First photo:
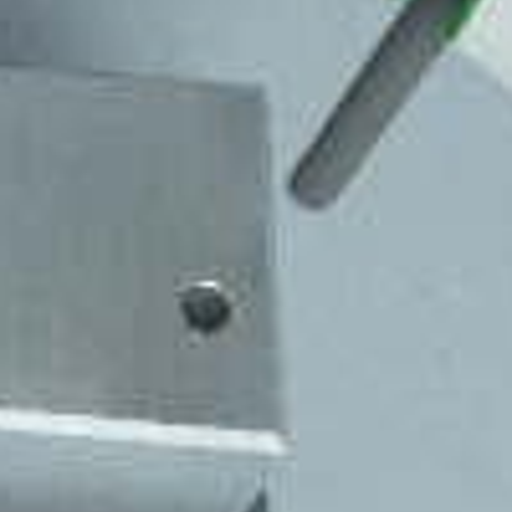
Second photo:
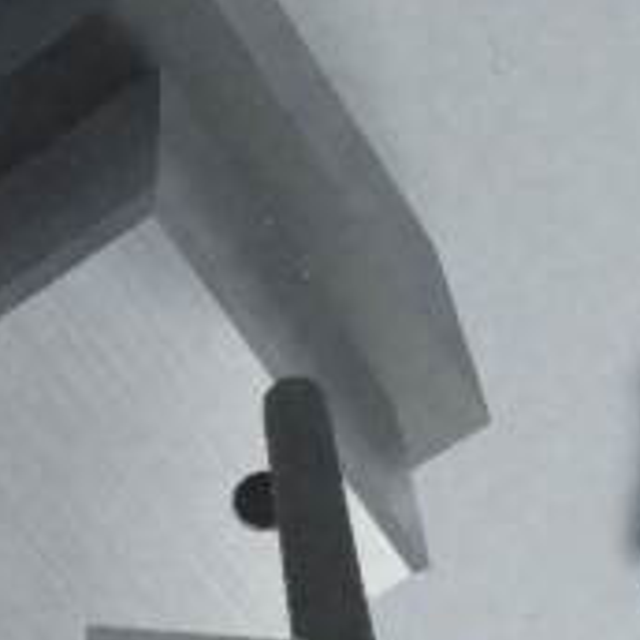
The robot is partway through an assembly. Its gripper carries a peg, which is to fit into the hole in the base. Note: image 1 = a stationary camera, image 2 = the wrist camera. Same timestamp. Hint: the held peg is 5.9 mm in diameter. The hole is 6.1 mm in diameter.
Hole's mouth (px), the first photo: [205, 307]
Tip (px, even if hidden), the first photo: [310, 190]
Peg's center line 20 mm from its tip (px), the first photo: [363, 114]
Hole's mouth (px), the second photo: [264, 501]
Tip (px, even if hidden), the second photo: [294, 403]
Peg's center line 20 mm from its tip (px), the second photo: [312, 511]
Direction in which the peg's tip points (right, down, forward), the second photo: [-0.02, -0.55, 0.84]
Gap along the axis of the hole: 10.2 mm
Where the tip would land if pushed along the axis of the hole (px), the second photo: [288, 356]
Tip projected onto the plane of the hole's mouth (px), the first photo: [286, 228]

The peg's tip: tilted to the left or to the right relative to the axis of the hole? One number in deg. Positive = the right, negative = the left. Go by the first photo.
-1

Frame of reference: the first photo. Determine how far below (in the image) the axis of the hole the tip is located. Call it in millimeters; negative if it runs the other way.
-10.4

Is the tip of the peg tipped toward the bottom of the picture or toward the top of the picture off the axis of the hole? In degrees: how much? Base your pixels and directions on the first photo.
1° up
